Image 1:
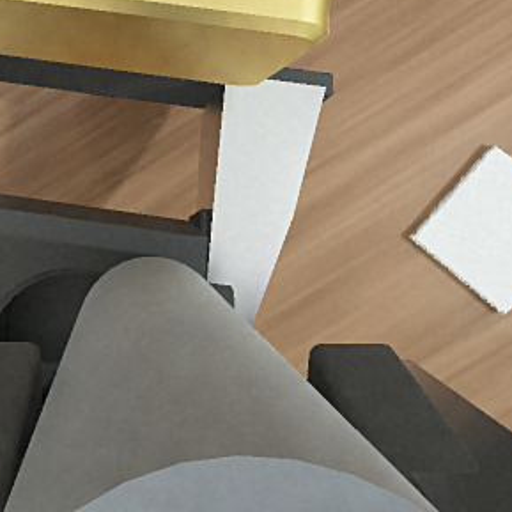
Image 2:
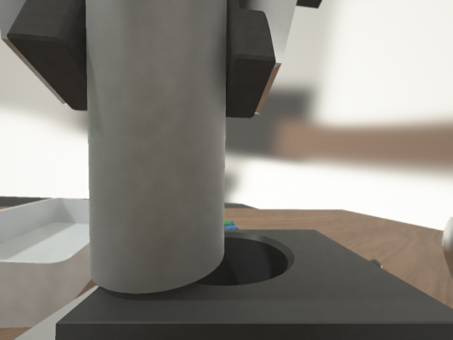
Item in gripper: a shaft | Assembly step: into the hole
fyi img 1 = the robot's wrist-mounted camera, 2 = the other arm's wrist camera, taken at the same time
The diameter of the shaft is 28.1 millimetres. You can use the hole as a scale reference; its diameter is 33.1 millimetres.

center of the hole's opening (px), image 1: (69, 368)
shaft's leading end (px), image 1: (152, 337)
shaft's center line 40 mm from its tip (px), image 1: (176, 447)
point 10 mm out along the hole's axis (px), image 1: (63, 394)
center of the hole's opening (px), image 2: (225, 249)
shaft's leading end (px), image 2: (163, 253)
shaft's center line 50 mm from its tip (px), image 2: (163, 32)
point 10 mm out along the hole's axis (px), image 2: (225, 213)
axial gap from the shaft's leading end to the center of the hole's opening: 2.2 mm
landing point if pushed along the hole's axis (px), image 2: (163, 263)
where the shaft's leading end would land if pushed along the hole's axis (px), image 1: (151, 332)
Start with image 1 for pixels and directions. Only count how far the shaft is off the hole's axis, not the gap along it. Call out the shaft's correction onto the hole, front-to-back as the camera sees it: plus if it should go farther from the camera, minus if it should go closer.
+7.3 mm
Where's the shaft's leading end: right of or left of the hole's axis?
right
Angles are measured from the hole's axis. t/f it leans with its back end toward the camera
true
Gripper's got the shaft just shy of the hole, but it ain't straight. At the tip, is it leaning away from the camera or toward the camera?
Away
